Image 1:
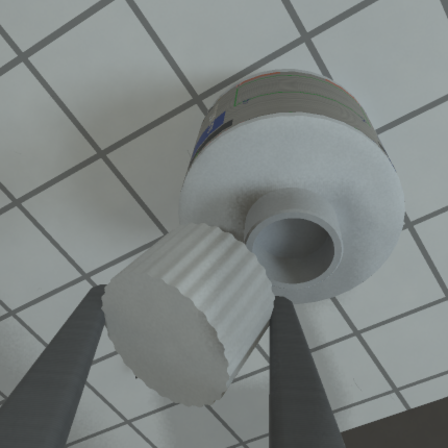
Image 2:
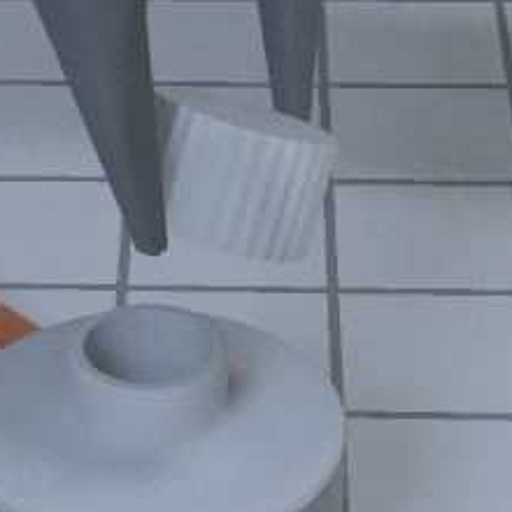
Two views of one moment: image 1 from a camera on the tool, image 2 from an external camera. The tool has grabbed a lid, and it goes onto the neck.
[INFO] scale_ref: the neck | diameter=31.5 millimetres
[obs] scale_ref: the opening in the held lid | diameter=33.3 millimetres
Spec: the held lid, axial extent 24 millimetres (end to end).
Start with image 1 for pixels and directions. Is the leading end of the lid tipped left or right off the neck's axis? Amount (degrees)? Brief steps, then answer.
Leading end at [213, 283]
20 mm back along its center line: [171, 329]
If it were straight, that would be at [206, 340]
The difference has a component of 35.3 px left
At about 3.97 px/mm, that's 35.3 / 3.97 = 8.9 mm
Its back end leans asin(8.9 / 20) = 26° that way, so its leading end points right
Final answer: 26° right
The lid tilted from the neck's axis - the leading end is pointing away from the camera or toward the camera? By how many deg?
3° away
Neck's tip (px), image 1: [293, 252]
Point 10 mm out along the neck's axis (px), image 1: [295, 274]
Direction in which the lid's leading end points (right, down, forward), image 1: [0.47, -0.32, 0.82]
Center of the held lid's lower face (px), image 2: [211, 230]
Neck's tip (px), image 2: [148, 346]
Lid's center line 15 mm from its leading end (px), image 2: [232, 159]
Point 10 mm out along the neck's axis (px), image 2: [147, 303]
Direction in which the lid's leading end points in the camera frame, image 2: [-0.27, 0.94, 0.20]
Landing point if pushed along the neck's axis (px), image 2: [211, 290]
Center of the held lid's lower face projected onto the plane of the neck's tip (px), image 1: [218, 250]
